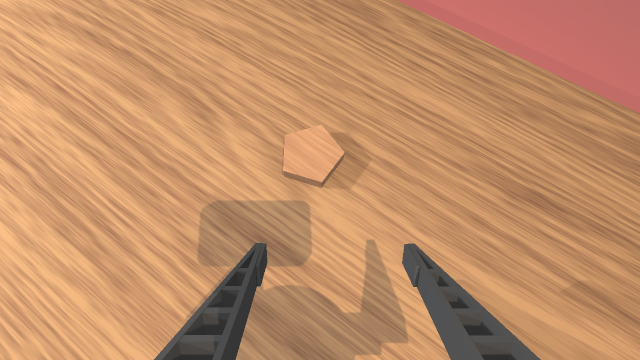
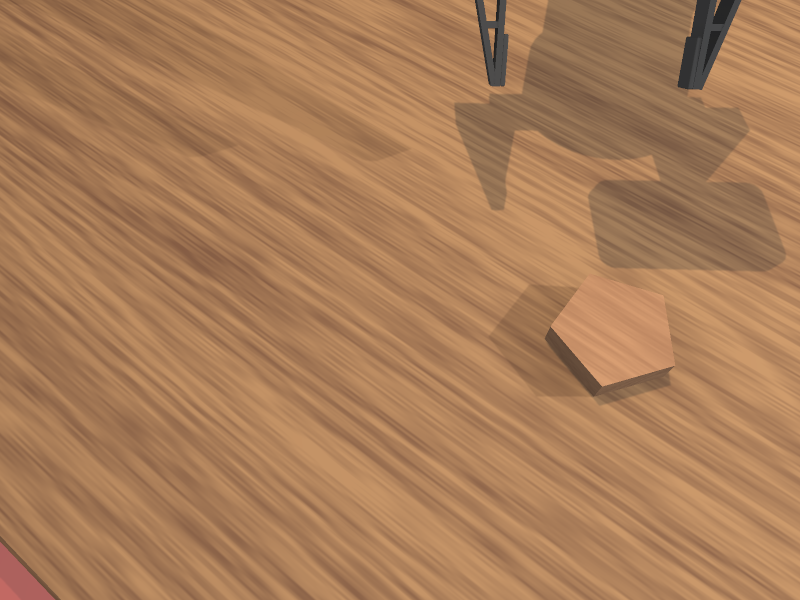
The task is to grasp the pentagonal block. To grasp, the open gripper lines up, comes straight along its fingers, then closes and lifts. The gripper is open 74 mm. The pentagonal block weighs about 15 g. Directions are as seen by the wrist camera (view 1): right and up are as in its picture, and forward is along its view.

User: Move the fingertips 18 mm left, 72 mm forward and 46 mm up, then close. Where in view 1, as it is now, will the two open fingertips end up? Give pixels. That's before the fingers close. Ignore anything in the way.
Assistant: (261, 171) and (353, 172)

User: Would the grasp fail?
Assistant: Yes
